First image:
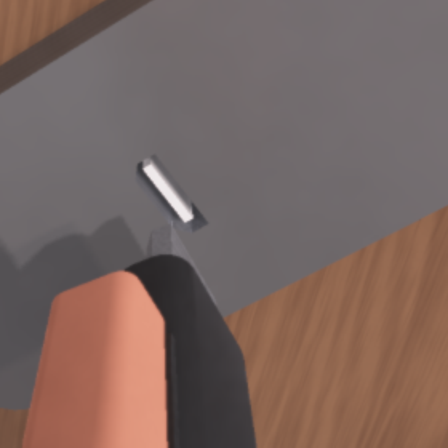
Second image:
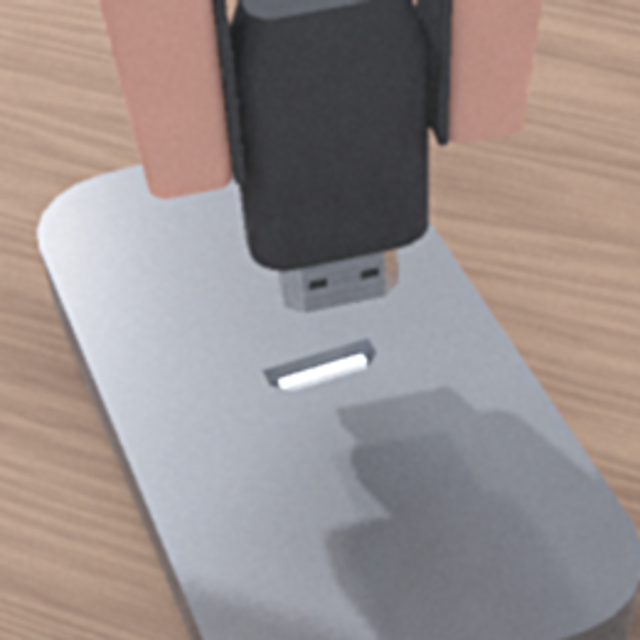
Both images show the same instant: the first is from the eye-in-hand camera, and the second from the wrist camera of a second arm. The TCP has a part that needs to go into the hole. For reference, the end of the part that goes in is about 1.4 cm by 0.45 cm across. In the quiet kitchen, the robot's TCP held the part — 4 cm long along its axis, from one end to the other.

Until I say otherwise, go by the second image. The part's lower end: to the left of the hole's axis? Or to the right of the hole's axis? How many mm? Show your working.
Tip at [341, 293], hole at [322, 366]
Gap along the axis ≈ 11.5 mm
Pushed straight in, it lands at [344, 363]
Its miss has a component of 21.9 px right
Scale that way ≈ 7.98 px/mm
Offset = 21.9 / 7.98 = 2.7 mm
Final answer: 2.7 mm right

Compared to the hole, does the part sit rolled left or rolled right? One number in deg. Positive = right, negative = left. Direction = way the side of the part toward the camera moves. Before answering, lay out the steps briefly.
Across its tip, its midline runs from [283, 305] to [397, 282]
Matched to the hole, that would run from [286, 310] to [395, 277]
So it's rolled about 7° left
Final answer: -7
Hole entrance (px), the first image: [168, 197]
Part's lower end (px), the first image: [178, 267]
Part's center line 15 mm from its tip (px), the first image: [183, 360]
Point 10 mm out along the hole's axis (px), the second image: [318, 306]
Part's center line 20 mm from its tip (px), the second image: [332, 154]
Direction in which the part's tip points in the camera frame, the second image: [0.05, 0.60, 0.80]
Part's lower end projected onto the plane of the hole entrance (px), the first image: [175, 212]
